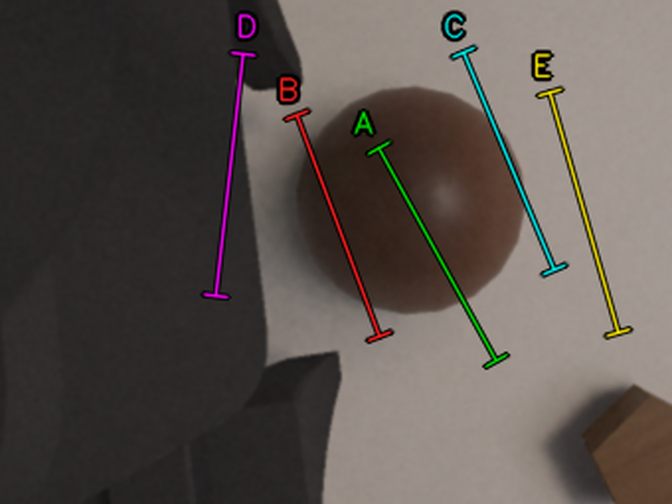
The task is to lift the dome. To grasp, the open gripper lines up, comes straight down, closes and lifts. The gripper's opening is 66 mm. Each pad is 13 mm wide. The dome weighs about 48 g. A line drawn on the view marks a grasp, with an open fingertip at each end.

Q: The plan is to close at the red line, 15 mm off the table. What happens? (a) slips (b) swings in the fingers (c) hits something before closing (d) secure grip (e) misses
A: a
